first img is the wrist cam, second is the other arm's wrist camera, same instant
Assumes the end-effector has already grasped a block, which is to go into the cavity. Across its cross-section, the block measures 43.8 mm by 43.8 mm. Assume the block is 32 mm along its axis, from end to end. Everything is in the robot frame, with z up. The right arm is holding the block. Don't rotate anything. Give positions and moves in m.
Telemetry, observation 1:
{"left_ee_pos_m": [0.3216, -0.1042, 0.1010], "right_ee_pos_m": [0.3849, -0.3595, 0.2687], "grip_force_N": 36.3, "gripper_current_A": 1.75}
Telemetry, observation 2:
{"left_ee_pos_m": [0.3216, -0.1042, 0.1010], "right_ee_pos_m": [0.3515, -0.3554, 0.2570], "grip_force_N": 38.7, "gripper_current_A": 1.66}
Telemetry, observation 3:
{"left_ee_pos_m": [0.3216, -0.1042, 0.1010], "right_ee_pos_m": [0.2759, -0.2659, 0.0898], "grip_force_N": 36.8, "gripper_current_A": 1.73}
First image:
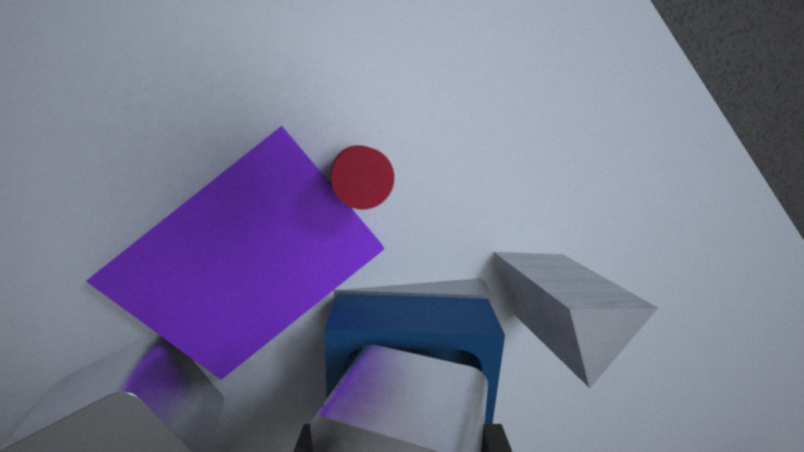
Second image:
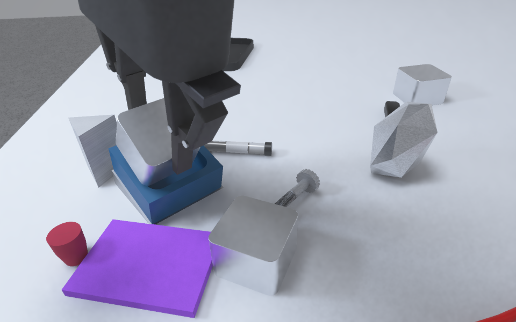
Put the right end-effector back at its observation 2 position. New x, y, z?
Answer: [0.3515, -0.3554, 0.2570]
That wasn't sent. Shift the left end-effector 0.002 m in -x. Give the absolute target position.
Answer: [0.3196, -0.1042, 0.1010]
